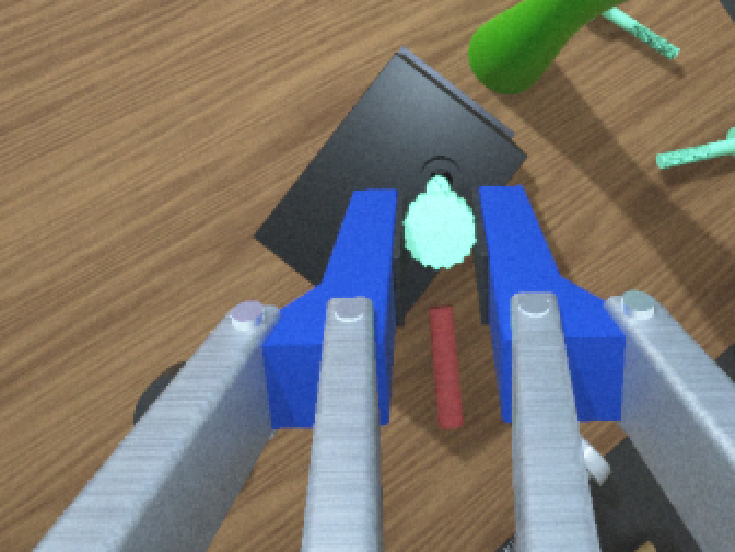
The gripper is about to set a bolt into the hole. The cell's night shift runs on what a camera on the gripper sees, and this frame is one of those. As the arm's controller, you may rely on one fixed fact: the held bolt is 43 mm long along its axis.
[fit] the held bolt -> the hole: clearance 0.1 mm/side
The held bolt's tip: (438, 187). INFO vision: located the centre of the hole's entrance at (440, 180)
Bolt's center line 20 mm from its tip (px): (438, 204)
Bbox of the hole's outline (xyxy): [429, 168, 452, 191]
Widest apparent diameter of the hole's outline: 23 px
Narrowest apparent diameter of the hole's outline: 23 px
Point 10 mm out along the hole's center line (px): (441, 187)

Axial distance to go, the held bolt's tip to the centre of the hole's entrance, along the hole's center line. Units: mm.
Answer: Can't tell exactly when looking along the axis: probably 0 to 10 mm. A side view would help.
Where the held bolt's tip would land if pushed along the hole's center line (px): (438, 183)
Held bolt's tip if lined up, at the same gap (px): (441, 184)
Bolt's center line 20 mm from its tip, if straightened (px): (438, 204)
